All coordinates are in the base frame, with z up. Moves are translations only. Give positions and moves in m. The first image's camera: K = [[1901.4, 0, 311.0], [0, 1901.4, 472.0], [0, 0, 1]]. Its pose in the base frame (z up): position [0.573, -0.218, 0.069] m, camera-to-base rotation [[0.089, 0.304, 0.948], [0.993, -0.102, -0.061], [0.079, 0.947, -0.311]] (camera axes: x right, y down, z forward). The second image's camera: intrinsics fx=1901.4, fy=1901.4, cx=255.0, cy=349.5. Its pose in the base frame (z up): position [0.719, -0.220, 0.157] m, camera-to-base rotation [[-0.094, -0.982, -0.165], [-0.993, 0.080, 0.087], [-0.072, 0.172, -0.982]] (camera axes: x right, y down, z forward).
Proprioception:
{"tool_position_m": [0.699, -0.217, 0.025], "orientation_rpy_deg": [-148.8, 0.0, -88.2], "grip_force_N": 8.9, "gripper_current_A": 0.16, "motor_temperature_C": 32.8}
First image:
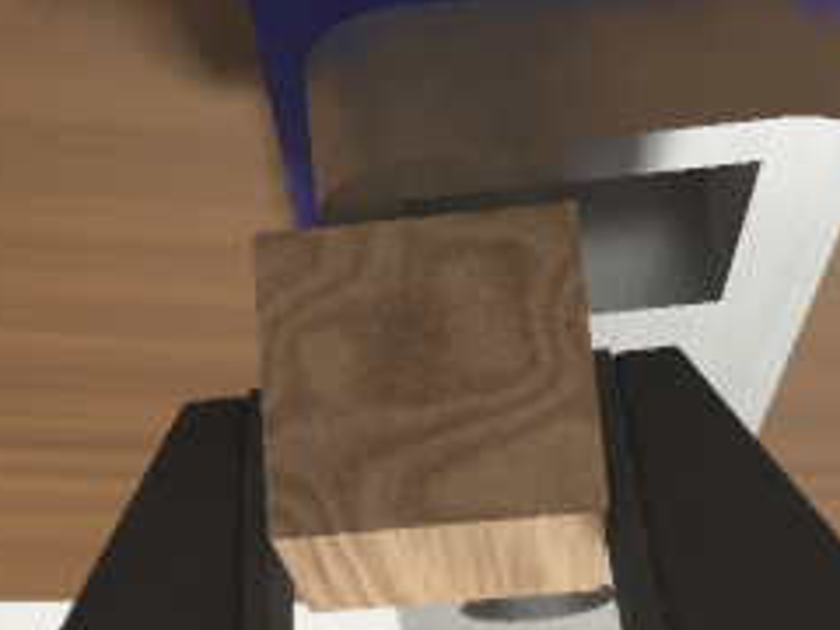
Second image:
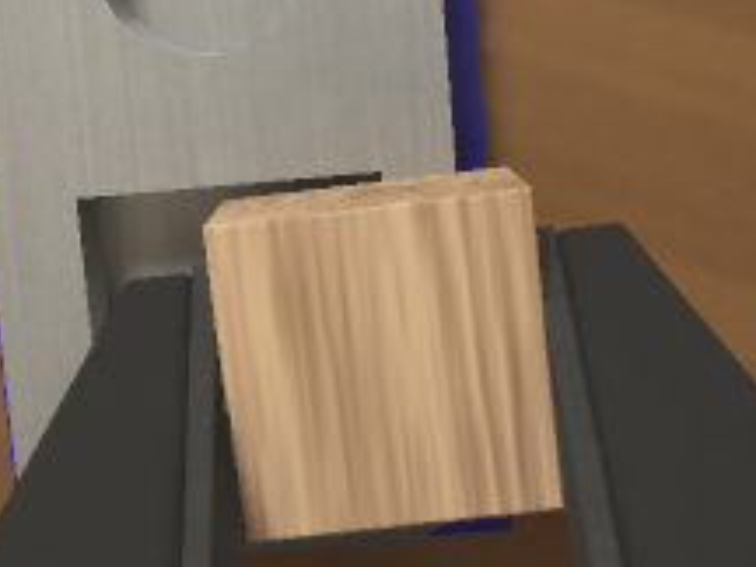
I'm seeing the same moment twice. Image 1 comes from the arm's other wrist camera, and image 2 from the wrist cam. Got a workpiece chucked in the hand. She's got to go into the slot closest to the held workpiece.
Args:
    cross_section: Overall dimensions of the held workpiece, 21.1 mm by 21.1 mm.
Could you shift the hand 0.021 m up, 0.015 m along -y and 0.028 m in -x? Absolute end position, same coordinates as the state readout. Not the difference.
[0.671, -0.232, 0.046]

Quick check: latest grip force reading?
8.9 N
